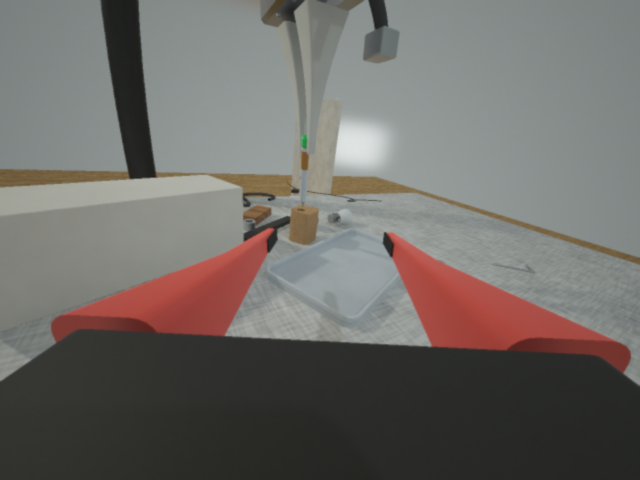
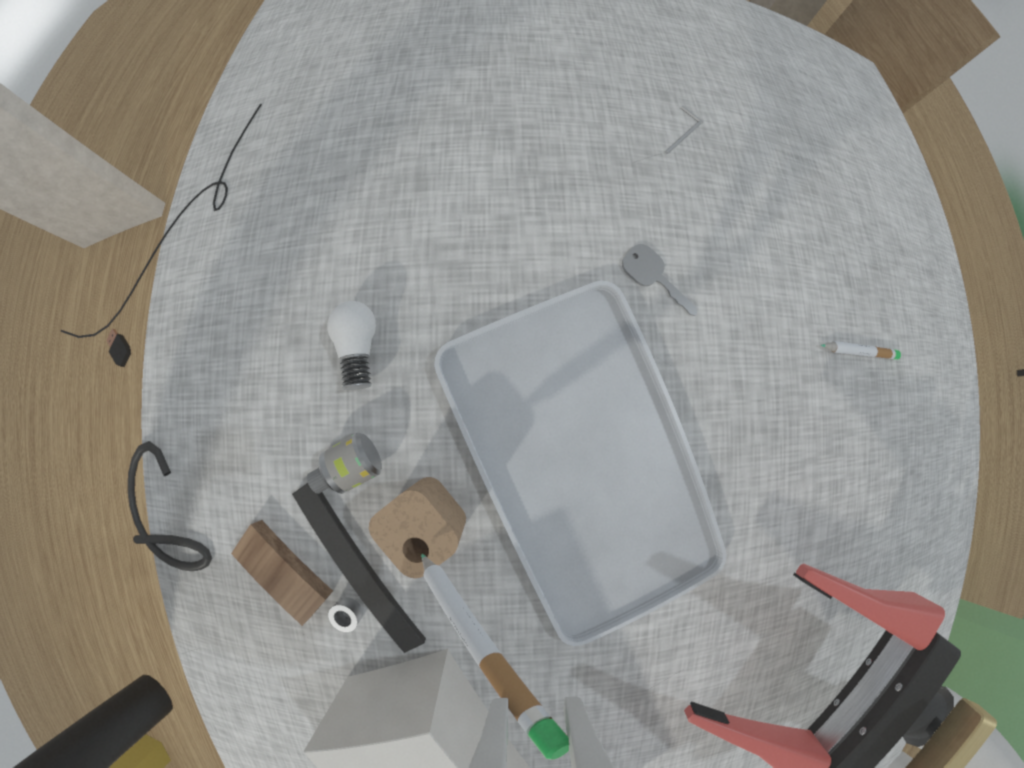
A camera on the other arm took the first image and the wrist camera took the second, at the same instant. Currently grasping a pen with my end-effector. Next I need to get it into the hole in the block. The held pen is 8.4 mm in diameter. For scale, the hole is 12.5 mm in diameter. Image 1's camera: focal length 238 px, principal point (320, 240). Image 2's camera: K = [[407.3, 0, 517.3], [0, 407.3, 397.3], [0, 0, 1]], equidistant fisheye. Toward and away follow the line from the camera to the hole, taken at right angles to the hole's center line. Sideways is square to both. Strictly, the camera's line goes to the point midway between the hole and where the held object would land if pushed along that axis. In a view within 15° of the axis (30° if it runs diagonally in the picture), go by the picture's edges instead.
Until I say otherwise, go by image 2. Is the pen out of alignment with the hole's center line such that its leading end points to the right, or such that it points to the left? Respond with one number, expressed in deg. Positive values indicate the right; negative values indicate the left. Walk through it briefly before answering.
Leading end at (422, 554)
50 mm back along its center line: (468, 628)
If it were straight, that would be at (395, 601)
The difference has a component of 78.7 px to the right
At about 2.97 px/mm, that's 78.7 / 2.97 = 26.5 mm
Its rear end leans asin(26.5 / 50) = 32° that way, so its leading end points to the left
So: -32
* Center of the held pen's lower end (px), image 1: (302, 206)
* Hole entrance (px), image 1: (301, 209)
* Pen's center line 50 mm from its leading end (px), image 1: (303, 179)
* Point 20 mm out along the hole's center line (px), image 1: (302, 195)
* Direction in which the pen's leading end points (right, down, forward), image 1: [-0.09, 0.55, 0.83]
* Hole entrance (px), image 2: (415, 550)
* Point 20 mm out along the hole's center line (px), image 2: (406, 564)
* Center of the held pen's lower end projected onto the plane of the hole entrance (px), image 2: (424, 551)
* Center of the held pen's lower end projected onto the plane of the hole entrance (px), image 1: (302, 210)
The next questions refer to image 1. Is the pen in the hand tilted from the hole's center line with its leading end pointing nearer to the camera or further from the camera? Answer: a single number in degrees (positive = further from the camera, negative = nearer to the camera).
+32
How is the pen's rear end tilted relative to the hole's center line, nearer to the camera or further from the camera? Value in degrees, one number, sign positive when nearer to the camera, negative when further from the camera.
+32
